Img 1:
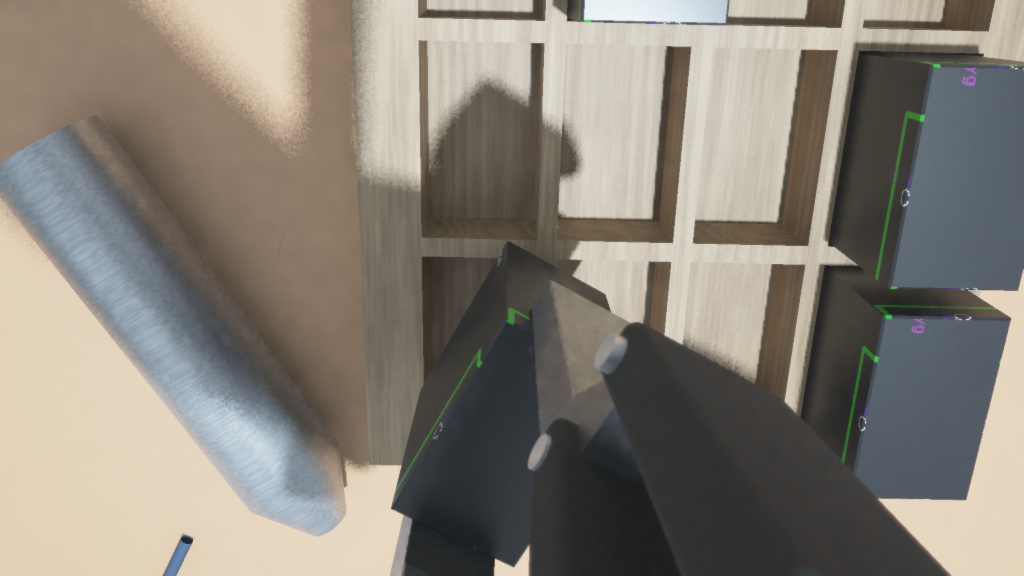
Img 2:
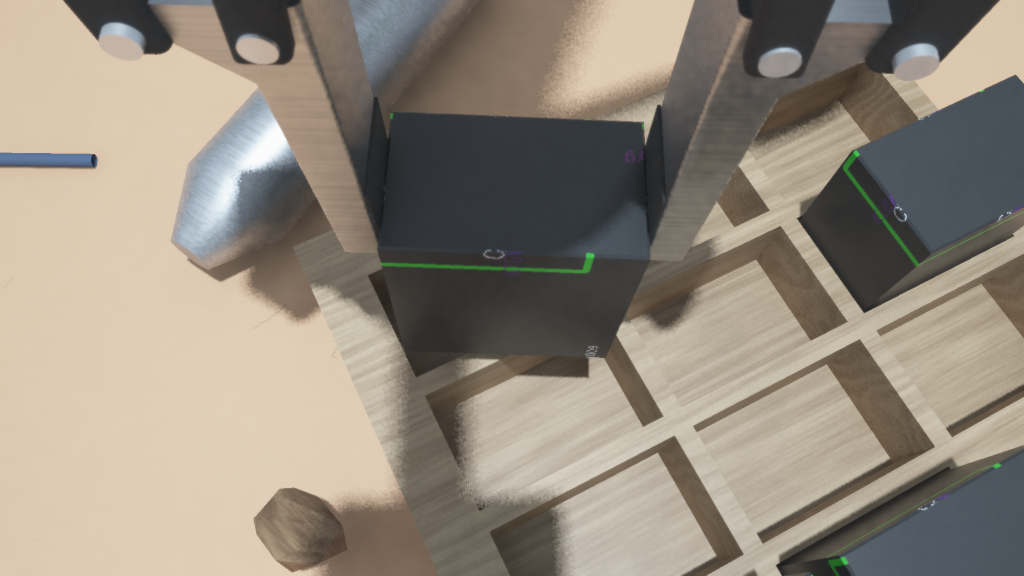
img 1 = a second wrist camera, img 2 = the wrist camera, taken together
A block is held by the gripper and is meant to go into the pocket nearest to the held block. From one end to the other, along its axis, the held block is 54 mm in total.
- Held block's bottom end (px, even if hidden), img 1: x=510, y=342
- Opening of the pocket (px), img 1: x=478, y=343
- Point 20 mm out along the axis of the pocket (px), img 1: x=475, y=377
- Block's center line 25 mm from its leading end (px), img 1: x=510, y=384
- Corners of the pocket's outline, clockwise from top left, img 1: x=421, y=256, x=537, y=258, x=531, y=424, x=424, y=422
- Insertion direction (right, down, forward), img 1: [0.00, -0.33, 0.94]
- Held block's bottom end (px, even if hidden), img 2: x=506, y=299
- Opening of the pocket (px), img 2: x=479, y=284
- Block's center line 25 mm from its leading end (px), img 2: x=510, y=253
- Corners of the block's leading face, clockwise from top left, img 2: x=415, y=244, x=600, y=251, x=603, y=356, x=407, y=349
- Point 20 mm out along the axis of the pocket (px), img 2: x=478, y=250
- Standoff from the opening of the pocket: 0.59 cm
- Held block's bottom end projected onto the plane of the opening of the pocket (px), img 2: x=506, y=308
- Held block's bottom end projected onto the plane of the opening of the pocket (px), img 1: x=510, y=333

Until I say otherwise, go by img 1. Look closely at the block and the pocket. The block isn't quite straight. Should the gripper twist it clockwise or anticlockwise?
anticlockwise

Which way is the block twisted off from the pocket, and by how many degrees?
Clockwise, 28°

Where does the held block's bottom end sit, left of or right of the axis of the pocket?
Right

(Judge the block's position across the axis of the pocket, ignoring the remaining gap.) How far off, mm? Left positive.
-8.3 mm

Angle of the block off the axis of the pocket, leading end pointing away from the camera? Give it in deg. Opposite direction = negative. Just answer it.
1

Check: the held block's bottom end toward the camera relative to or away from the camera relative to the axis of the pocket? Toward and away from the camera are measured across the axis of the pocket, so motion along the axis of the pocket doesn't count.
Toward

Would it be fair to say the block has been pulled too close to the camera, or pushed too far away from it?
pulled

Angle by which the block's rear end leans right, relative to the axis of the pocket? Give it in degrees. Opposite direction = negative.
0

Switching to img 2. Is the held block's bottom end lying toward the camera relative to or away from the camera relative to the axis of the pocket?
Toward
